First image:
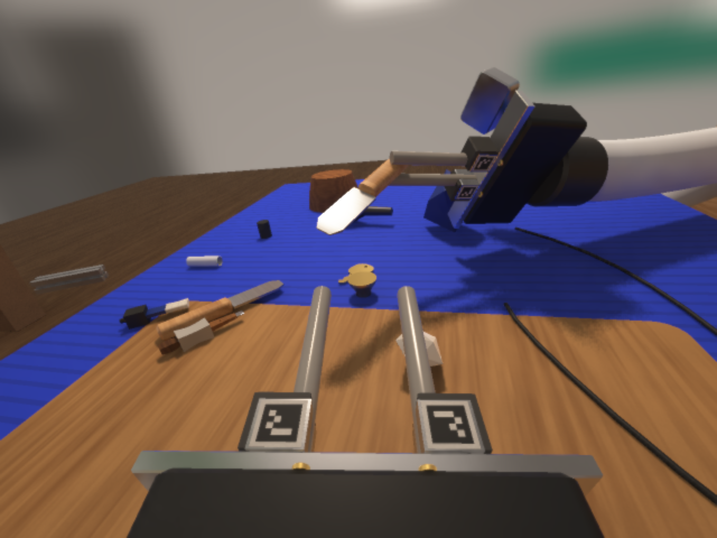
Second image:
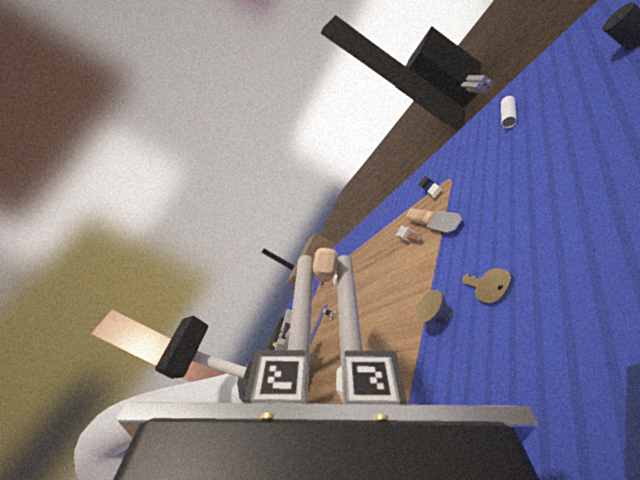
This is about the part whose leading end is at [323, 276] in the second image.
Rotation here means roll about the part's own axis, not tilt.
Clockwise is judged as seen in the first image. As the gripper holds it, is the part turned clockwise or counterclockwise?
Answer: counterclockwise

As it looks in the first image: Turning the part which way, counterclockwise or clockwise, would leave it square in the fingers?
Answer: clockwise
